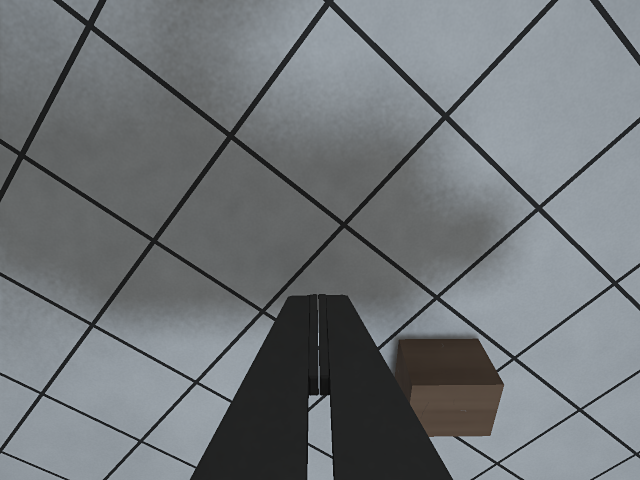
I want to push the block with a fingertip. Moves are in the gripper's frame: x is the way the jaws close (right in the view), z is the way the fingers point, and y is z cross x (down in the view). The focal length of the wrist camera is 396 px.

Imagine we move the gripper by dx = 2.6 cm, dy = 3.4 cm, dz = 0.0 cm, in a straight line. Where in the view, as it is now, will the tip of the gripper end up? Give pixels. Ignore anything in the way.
(396, 383)

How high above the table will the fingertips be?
0.7 cm

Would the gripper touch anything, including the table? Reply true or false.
true

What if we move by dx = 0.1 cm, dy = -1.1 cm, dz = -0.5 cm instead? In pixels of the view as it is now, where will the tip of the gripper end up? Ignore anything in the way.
(320, 281)

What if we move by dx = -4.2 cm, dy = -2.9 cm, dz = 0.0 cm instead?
(164, 215)

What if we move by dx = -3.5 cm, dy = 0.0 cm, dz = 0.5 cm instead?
(205, 295)

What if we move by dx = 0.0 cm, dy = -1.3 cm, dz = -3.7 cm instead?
(318, 350)

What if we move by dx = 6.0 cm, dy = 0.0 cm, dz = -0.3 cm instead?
(519, 304)
